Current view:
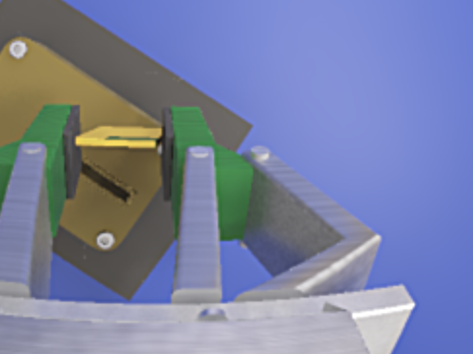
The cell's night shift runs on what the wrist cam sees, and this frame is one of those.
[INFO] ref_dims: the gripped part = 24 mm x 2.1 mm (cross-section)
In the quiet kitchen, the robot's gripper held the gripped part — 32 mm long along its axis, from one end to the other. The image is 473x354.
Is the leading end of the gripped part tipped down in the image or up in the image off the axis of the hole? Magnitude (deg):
2° up
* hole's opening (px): [98, 178]
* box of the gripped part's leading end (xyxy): [100, 126, 167, 134]
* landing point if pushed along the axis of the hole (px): [134, 129]
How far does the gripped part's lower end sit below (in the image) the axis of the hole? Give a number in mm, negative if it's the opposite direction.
-18.1
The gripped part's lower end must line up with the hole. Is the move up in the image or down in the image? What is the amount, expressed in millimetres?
18.1 mm down
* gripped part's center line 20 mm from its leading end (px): [122, 137]
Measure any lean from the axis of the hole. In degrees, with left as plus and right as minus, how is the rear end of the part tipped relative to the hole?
+6°
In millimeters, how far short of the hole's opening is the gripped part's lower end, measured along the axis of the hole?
Can't tell exactly from nearly end-on: about 0 to 9 mm. A side view would settle it.
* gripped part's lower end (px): [133, 130]
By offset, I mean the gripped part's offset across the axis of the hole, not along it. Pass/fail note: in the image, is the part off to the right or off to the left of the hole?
Off to the right
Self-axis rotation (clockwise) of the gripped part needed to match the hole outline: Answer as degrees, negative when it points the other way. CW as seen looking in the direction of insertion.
33
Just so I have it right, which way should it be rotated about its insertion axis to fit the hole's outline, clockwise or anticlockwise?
Clockwise
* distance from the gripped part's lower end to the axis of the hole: 22.4 mm
